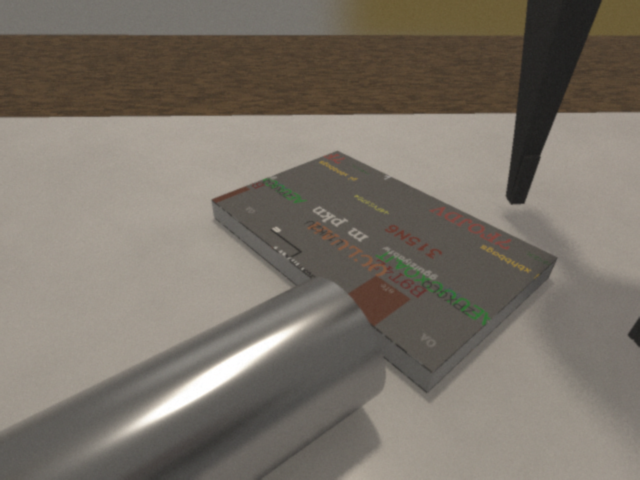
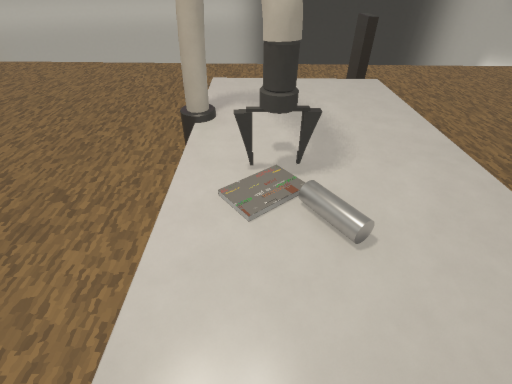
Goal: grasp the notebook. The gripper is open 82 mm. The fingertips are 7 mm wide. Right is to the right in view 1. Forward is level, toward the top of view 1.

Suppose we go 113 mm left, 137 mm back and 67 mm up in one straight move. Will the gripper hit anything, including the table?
No.
